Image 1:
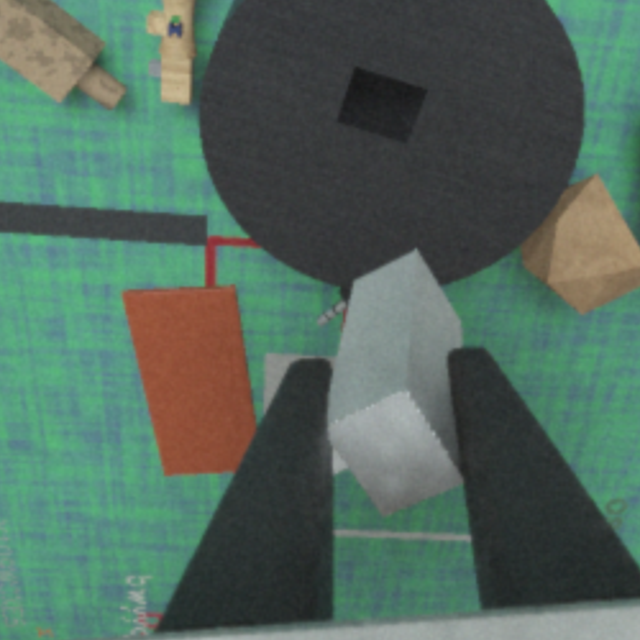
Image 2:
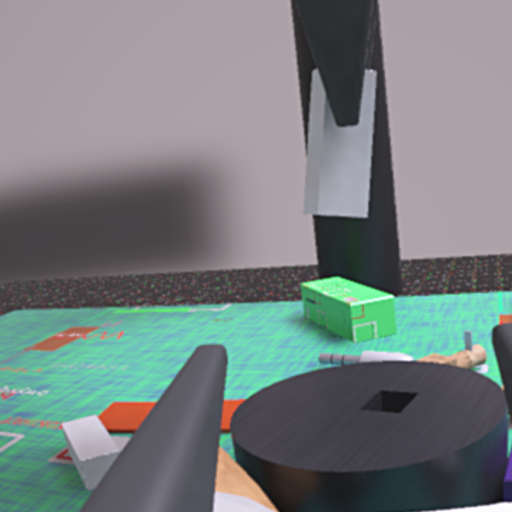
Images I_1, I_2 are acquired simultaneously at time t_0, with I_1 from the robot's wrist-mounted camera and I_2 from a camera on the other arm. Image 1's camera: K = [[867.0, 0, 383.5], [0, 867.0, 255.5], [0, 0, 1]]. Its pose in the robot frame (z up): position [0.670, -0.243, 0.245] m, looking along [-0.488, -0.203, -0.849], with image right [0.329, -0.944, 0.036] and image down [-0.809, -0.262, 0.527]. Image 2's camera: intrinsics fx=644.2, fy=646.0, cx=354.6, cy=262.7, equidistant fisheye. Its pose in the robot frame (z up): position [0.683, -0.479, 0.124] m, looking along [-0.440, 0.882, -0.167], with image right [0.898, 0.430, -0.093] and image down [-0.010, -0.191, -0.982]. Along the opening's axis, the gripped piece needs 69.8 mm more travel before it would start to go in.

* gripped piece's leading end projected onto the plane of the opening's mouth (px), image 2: (353, 405)
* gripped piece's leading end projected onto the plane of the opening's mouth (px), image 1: (392, 152)
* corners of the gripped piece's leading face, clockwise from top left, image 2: (303, 213), (350, 216), (367, 217), (317, 214)
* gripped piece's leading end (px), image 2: (334, 215)
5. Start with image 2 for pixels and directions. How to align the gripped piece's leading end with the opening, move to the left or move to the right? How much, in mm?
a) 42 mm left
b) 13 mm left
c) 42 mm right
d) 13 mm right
d
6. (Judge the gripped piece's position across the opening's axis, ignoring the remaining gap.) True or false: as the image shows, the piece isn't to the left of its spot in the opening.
False
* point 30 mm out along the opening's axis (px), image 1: (386, 155)
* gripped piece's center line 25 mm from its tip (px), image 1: (402, 366)
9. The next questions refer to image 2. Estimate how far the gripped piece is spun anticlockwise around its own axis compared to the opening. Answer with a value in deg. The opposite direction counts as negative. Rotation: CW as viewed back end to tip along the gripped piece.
-40
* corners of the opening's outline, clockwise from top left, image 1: (355, 66), (428, 89), (406, 143), (336, 121)
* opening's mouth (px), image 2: (389, 401)
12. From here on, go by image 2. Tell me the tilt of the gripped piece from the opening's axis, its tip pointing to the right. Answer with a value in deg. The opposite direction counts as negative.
-9
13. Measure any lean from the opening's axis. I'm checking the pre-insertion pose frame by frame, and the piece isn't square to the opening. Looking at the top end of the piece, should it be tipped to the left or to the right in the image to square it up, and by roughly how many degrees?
To the left, about 9°
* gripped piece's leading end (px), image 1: (408, 301)
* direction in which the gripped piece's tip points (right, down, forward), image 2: [-0.06, 0.99, 0.08]
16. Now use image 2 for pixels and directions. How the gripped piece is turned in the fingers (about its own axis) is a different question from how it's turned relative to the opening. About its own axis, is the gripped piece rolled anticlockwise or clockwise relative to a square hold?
anticlockwise
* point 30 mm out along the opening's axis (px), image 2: (383, 323)
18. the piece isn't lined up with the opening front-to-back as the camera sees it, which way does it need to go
back, away from the camera
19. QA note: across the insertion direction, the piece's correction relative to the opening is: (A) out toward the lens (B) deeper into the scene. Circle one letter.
B
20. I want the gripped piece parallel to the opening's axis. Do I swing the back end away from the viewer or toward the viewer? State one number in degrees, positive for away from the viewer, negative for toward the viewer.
-5
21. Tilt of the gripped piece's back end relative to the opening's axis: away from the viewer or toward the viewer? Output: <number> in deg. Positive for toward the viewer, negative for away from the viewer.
-5
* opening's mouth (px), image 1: (381, 105)
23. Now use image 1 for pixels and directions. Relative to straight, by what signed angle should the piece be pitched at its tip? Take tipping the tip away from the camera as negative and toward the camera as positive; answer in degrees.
+9°
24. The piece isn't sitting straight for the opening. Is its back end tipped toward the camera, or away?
Toward
